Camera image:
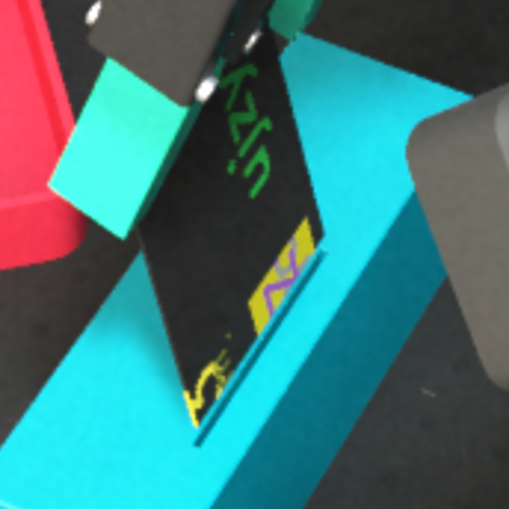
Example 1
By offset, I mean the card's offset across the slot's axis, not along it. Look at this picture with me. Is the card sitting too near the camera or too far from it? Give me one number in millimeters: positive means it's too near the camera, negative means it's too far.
-2.0 mm
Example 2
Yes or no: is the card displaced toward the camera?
No
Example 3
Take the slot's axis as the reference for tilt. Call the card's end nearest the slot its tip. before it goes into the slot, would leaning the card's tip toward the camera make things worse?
yes
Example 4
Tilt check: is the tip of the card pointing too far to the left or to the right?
right
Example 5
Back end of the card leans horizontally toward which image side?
Left
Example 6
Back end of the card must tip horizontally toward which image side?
Right
